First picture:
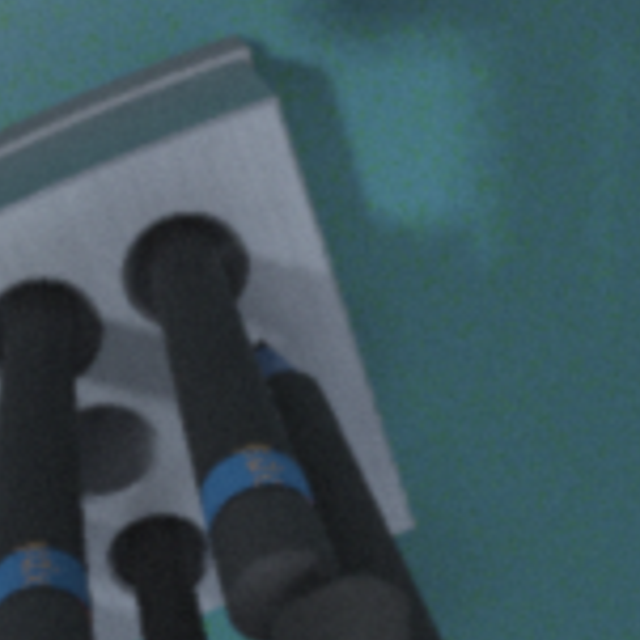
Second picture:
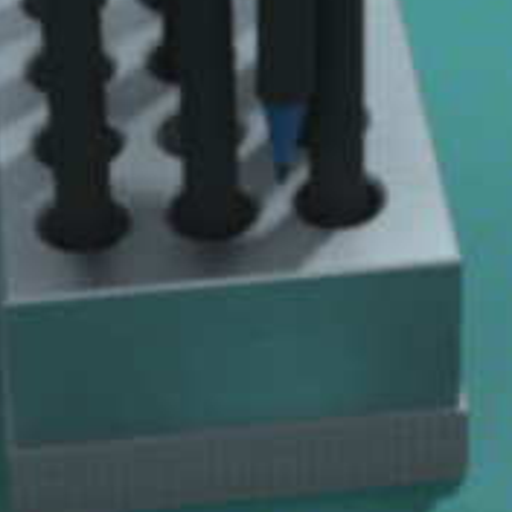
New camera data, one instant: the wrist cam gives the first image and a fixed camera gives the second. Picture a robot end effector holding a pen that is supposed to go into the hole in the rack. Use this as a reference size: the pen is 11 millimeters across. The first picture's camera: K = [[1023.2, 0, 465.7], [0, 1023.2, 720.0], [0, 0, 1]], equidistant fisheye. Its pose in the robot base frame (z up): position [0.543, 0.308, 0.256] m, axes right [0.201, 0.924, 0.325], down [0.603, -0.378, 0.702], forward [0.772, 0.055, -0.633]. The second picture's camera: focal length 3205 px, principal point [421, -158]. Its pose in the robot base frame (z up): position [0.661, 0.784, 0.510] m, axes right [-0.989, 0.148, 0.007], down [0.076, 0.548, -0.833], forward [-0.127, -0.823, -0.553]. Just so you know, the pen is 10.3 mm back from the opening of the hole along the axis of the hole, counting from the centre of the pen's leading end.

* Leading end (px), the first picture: [260, 342]
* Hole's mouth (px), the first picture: [103, 454]
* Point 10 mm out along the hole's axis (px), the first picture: [106, 486]
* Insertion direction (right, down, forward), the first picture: [-0.32, -0.70, 0.63]
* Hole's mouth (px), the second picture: [200, 130]
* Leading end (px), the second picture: [281, 183]
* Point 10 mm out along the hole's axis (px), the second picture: [198, 91]
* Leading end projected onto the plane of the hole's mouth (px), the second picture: [282, 224]
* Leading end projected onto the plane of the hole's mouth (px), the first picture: [249, 316]

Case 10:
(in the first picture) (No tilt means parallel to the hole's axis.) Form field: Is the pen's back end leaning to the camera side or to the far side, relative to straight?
The back end leans 2° to the camera side.

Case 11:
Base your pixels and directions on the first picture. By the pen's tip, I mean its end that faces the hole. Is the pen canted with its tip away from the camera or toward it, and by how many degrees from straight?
Tip away from the camera, 2°

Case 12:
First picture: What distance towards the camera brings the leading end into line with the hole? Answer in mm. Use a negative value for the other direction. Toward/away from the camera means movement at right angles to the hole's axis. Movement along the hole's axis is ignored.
-18.8
